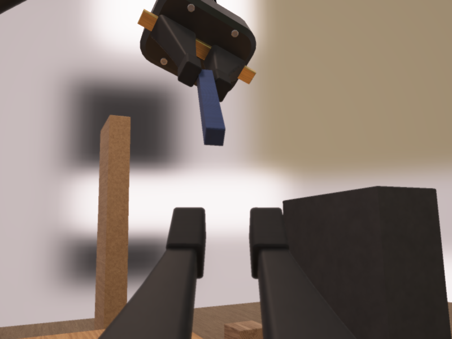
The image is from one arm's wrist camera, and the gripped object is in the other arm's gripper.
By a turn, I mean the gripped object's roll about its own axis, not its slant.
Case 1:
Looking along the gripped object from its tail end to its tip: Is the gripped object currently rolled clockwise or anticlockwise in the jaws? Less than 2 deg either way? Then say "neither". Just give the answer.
Clockwise
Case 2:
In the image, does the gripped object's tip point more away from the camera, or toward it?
Toward
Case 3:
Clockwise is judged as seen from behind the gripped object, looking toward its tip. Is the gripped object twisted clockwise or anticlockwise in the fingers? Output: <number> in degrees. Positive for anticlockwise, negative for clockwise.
-23
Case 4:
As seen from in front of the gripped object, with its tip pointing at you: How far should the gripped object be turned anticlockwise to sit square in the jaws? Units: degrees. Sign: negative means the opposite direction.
-23
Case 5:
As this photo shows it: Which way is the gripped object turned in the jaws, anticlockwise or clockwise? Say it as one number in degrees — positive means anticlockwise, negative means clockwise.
23
